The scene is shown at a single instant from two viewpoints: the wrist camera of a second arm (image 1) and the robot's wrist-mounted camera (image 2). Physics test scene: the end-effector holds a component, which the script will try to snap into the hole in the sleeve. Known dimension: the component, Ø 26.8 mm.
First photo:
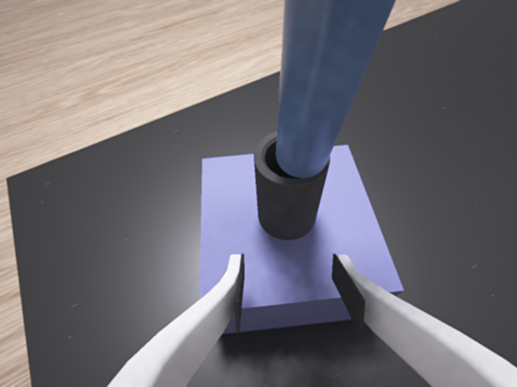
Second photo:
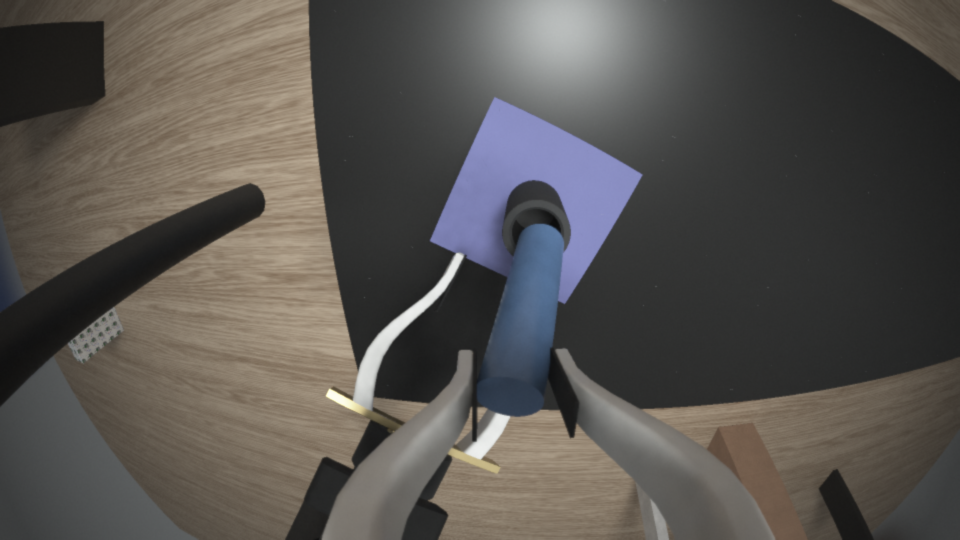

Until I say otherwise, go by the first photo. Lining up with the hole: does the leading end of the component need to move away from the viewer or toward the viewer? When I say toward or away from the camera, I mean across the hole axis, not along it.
Away
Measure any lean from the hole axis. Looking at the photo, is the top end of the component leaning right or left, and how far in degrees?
Right, 2°
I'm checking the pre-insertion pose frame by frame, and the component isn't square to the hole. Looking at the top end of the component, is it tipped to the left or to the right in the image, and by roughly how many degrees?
To the right, about 2°
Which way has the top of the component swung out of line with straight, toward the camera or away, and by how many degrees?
Toward the camera, 15°
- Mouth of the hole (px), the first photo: (291, 155)
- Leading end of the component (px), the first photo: (301, 154)
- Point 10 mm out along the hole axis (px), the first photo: (292, 141)
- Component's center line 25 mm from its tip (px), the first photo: (308, 126)
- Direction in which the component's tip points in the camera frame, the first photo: [0.03, 0.35, 0.94]
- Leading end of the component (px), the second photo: (541, 243)
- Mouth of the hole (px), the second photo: (536, 233)
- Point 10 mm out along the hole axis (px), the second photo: (537, 239)
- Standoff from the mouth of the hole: 3.6 mm
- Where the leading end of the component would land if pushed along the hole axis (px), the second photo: (540, 241)
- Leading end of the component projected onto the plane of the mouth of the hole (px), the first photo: (301, 158)
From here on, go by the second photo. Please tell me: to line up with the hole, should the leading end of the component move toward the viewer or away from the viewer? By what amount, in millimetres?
Toward, 5.2 mm
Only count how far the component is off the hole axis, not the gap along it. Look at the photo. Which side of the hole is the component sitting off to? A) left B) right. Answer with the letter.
B
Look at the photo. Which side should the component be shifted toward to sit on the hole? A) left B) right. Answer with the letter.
A
